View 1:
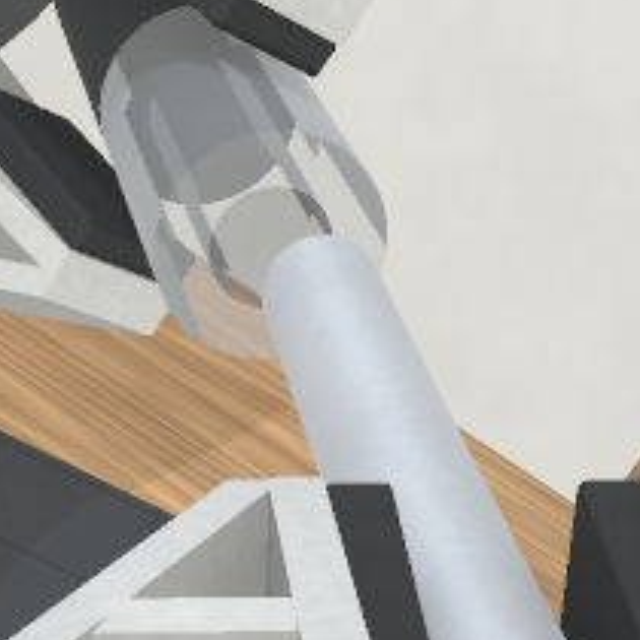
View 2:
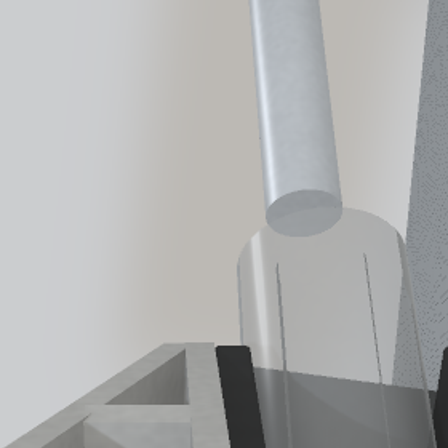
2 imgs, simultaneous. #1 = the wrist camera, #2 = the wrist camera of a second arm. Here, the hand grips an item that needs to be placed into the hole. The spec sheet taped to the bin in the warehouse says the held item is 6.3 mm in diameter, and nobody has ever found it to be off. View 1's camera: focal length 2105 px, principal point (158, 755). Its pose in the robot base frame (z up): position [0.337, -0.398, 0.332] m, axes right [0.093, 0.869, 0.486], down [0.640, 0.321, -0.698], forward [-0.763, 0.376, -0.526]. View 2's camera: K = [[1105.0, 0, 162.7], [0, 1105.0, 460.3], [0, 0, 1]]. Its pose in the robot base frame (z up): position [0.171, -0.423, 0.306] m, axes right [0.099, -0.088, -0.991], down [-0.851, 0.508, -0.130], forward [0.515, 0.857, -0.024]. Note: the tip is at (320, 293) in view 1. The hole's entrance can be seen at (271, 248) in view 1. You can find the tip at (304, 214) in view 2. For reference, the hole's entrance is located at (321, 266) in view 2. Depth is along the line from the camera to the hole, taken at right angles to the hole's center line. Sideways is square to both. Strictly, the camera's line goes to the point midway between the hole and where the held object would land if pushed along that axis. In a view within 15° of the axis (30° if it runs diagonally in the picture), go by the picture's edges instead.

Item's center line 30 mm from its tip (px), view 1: (419, 526)
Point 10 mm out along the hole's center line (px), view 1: (307, 319)
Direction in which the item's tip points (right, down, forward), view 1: [-0.07, -0.51, 0.86]
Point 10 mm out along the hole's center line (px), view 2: (311, 173)
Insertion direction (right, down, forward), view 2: [0.00, 0.86, -0.51]
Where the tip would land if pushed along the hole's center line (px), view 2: (309, 276)
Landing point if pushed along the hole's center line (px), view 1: (296, 247)

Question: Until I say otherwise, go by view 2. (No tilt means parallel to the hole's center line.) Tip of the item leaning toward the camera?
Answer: No

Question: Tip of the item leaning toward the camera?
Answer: No

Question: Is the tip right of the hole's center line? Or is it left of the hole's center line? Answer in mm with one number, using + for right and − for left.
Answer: -1.0

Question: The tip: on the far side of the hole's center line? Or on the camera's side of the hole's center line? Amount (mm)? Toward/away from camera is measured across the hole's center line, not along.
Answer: Far side, 1.1 mm

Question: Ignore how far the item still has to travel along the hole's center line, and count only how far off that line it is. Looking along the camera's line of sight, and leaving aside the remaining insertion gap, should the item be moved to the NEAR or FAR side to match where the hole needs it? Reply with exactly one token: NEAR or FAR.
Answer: NEAR

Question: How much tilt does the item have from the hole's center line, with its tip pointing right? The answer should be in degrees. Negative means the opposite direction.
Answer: 0

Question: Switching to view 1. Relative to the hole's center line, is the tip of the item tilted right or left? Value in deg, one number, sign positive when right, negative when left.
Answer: 2

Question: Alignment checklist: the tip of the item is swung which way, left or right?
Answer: right

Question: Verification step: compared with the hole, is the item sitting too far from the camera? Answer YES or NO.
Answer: YES

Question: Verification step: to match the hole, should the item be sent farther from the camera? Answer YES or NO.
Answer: NO
